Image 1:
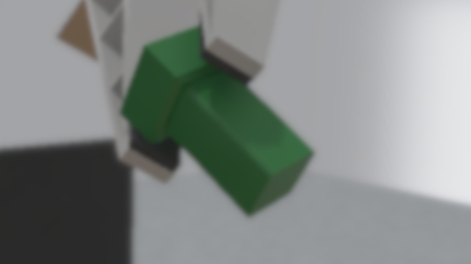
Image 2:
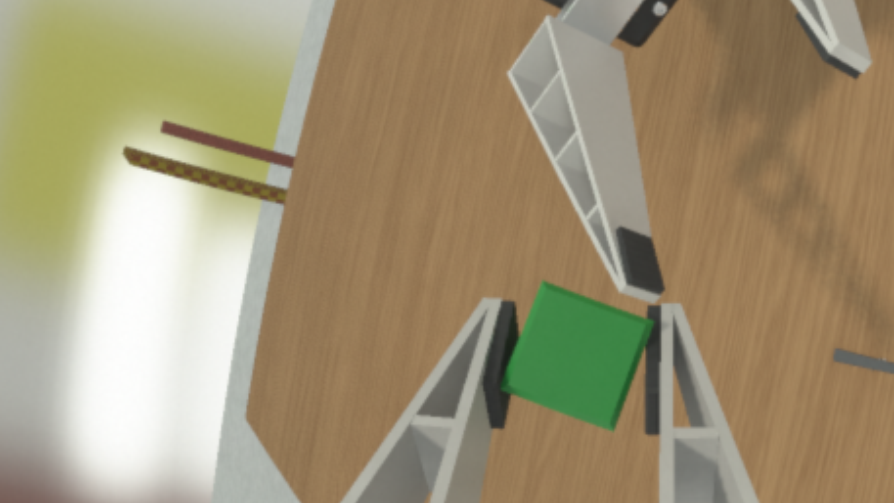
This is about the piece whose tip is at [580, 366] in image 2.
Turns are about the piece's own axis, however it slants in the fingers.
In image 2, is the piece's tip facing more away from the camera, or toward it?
Away

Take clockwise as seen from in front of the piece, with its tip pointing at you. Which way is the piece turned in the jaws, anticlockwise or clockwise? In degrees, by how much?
Anticlockwise, 19°

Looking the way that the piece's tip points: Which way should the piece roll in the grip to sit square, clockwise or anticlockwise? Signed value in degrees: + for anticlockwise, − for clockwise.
19

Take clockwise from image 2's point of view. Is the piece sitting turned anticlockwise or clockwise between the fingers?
Clockwise
